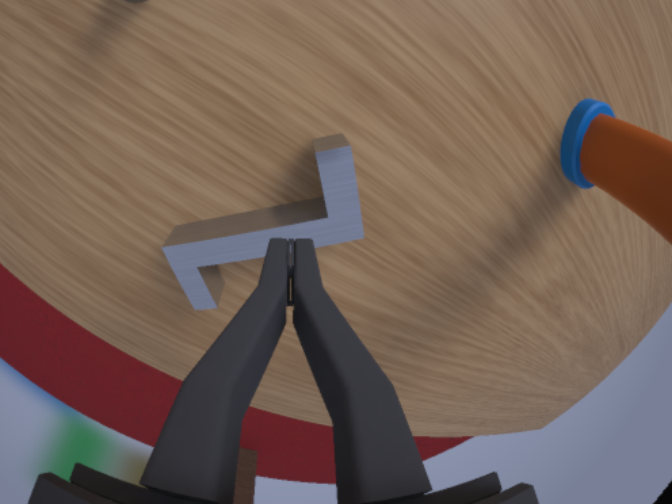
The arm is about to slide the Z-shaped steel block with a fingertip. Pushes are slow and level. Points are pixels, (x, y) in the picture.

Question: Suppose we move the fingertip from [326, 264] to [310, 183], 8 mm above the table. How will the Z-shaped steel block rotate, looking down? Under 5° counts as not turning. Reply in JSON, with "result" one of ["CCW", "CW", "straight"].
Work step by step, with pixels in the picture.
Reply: In the picture, it goes mostly up.
The center of mass is at [259, 232]. Projected to the push's height, it's at [260, 226].
The push's line passes right of the center of mass.
Pushing up, right of the center of mass, turns it counterclockwise.
Answer: {"result": "CCW"}
